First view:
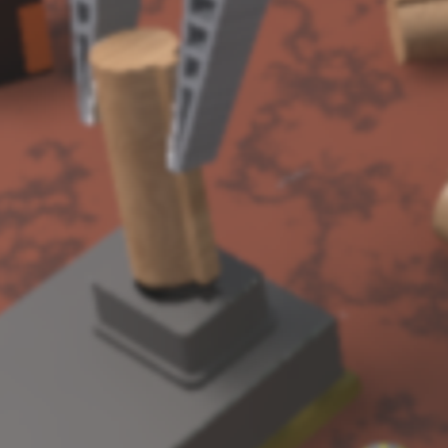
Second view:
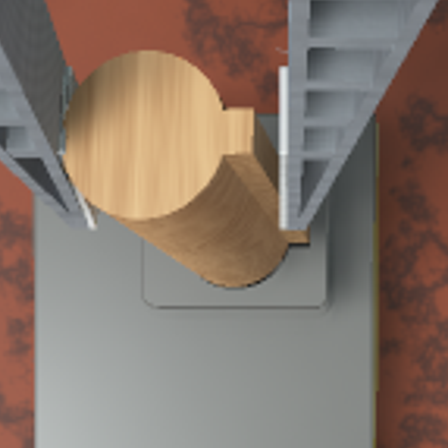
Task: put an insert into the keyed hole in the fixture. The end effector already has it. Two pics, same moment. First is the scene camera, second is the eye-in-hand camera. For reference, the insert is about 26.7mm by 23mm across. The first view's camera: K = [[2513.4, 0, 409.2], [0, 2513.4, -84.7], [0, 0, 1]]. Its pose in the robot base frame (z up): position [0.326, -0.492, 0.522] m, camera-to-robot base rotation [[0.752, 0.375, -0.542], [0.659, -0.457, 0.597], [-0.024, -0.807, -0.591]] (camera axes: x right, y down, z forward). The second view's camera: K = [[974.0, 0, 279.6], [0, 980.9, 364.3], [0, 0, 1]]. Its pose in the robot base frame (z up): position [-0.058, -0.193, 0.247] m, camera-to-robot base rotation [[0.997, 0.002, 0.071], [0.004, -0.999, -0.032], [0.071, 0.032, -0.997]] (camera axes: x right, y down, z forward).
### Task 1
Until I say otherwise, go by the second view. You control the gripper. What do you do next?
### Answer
Swing the insert's rear end 8.3 deg to the right and 5.3 deg toward the bottom of the picture, pivoting on its tip. Then guide it straight in.
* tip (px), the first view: [174, 262]
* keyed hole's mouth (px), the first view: [176, 275]
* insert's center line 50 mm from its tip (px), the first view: [143, 99]
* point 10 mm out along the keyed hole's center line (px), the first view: [171, 246]
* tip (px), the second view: [234, 229]
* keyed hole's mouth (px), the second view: [235, 231]
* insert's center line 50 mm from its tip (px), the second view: [170, 163]
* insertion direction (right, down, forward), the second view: [0.00, -0.03, 1.00]
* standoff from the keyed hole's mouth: 4.5 mm
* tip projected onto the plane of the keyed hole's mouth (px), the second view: [235, 231]
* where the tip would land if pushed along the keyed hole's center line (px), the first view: [176, 275]
